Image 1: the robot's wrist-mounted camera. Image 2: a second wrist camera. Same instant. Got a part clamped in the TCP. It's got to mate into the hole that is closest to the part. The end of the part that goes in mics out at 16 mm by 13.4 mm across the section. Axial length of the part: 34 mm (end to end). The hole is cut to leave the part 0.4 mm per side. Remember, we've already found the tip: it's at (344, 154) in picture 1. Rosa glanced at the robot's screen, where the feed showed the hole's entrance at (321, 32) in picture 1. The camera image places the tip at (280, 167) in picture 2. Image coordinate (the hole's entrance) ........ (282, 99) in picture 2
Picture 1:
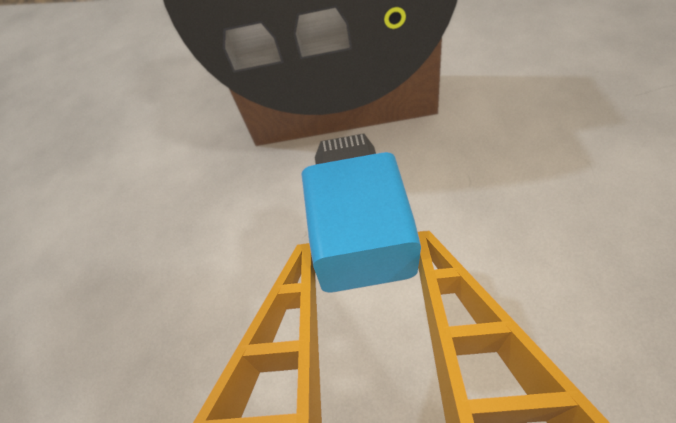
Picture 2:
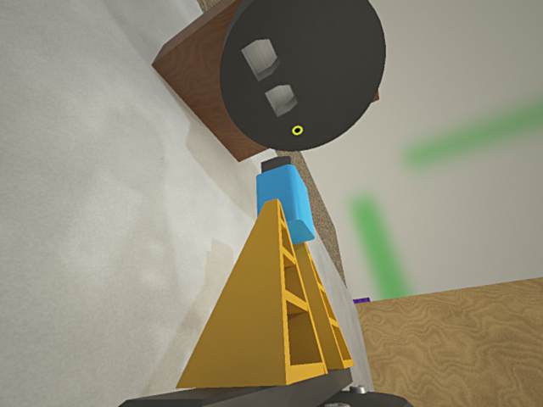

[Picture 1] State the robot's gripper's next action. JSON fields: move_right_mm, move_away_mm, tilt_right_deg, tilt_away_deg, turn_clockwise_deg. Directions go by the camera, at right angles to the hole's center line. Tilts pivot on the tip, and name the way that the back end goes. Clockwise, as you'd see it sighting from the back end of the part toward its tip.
{"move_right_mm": -3.1, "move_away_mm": -6.4, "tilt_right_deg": -4, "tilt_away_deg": -1, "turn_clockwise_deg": -3}
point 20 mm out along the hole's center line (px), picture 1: (324, 68)
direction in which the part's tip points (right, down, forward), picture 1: [-0.14, -0.81, 0.57]
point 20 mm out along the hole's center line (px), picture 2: (285, 119)
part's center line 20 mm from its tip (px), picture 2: (284, 203)
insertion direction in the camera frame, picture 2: [-0.05, -0.81, 0.58]
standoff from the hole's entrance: 51 mm
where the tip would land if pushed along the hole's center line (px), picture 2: (274, 108)
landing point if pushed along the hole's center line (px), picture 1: (332, 49)
